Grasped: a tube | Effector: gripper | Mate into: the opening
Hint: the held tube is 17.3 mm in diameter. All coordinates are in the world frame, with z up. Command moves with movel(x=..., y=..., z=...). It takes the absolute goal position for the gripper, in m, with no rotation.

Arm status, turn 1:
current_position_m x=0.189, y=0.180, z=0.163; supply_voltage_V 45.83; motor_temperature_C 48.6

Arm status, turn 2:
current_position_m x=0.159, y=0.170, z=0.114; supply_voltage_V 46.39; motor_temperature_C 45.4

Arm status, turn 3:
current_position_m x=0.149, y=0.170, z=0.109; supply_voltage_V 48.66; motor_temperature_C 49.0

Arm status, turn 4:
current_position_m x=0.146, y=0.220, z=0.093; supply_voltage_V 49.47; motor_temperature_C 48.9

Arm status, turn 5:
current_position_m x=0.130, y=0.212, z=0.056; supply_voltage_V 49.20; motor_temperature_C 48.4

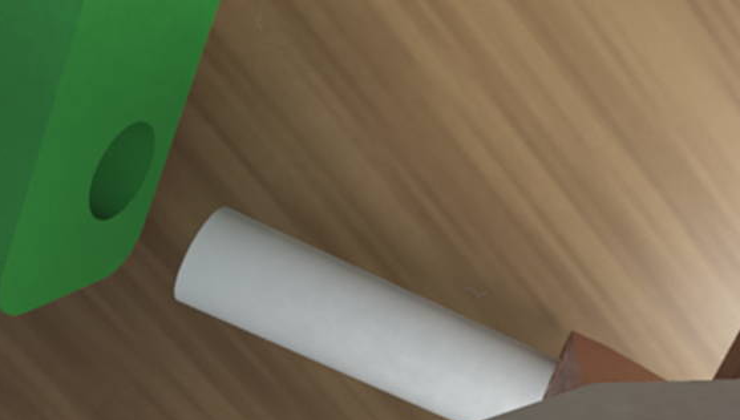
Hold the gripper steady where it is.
movel(x=0.130, y=0.212, z=0.056)

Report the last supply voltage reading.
49.20 V

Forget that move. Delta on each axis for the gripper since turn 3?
x=-0.019, y=0.042, z=-0.053

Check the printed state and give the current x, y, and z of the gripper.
x=0.130, y=0.212, z=0.056
